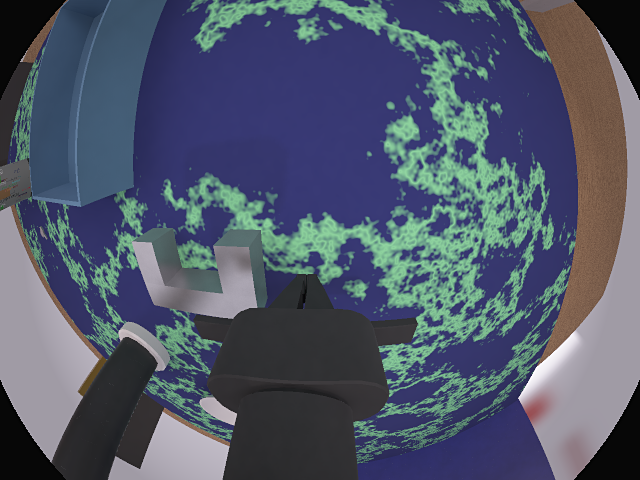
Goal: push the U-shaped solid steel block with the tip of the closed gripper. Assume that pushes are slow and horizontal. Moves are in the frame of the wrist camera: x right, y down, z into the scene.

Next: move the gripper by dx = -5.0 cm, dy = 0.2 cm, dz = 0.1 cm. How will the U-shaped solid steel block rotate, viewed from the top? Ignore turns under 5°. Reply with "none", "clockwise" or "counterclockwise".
none
